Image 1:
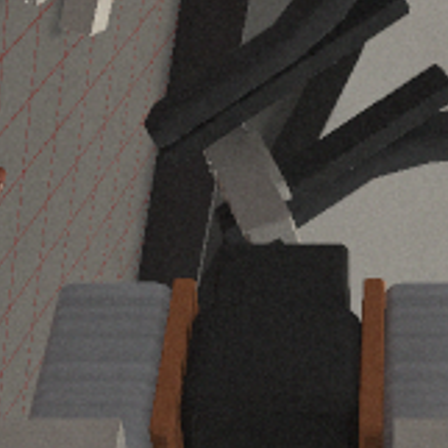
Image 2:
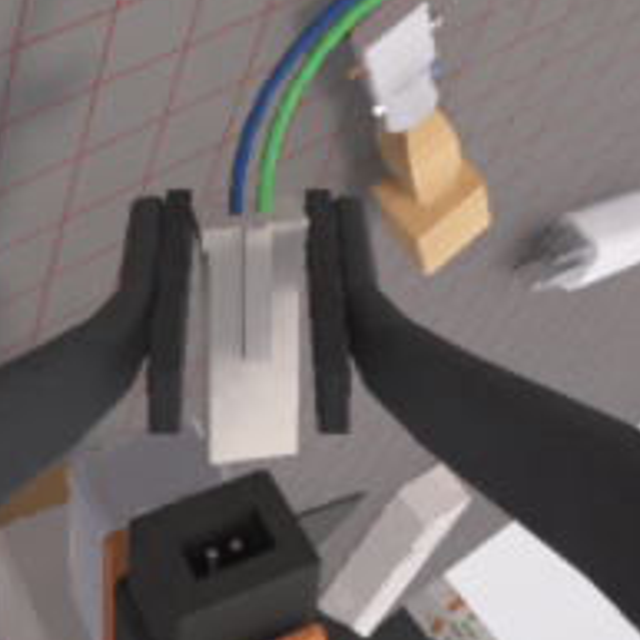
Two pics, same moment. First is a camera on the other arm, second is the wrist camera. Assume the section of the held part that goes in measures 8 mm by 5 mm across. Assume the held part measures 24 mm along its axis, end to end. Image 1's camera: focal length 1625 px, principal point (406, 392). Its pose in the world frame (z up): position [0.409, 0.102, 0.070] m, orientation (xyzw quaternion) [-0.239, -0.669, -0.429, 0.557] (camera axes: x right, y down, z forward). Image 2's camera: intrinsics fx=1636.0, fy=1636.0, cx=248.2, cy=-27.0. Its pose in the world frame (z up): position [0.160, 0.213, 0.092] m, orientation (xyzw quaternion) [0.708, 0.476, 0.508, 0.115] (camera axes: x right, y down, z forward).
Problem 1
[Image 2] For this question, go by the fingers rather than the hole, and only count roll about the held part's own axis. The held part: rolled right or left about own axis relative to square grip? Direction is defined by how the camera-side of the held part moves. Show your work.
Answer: Across its tip, its midline runs from (206, 450) to (290, 440)
Square in the fingers, that would run from (205, 445) to (292, 445)
So it's rolled about 12° right
Answer: Right
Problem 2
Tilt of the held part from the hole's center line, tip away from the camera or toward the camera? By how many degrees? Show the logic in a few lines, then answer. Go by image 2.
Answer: If it were straight, the held part would be seen about 38° from end-on
It's seen about 56° from end-on
Its rear end leans 56 - 38 = 18° away from the camera, so its tip points toward the camera
Answer: Toward, 18 degrees
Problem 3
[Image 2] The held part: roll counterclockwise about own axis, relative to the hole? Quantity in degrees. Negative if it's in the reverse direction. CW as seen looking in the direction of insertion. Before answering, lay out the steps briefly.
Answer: Across its tip, its midline runs from (206, 450) to (290, 440)
Matched to the hole, that would run from (209, 456) to (286, 434)
So it's rolled about 15° clockwise
Answer: -15
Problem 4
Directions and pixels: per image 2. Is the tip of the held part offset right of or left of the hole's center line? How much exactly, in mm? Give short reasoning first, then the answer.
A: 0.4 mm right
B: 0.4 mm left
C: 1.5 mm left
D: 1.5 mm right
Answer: Tip at (248, 445), hole at (224, 540)
Gap along the axis ≈ 11.1 mm
Pushed straight in, it lands at (242, 518)
Its miss has a component of 16.0 px right
Scale that way ≈ 10.42 px/mm
Offset = 16.0 / 10.42 = 1.5 mm
Answer: D
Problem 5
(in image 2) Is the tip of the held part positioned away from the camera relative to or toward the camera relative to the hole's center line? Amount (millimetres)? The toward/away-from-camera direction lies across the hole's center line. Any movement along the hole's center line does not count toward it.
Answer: Away, 2.6 mm
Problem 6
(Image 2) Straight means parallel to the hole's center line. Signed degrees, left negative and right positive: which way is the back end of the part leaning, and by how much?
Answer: -4°
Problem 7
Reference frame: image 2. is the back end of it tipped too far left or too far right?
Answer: left
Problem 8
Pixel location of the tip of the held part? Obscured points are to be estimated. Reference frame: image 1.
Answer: (280, 254)
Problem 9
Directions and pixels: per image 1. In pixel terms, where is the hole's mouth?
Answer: (287, 303)
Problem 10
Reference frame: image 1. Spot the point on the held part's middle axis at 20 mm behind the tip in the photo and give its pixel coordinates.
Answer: (236, 165)
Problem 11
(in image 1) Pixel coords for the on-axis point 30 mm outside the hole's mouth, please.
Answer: (302, 131)
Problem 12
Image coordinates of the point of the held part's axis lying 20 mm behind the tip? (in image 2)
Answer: (248, 250)
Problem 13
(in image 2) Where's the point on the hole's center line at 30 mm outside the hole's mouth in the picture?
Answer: (240, 327)
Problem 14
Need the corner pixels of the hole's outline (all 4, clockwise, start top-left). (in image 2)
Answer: (170, 532), (252, 500), (279, 547), (196, 581)
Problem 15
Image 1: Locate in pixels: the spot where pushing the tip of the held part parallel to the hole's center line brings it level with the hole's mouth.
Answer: (274, 323)
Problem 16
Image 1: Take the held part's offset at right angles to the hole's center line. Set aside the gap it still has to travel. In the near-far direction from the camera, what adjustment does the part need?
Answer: Move it nearer the camera.
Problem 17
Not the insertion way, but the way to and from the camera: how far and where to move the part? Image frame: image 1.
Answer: 2.8 mm closer to the camera
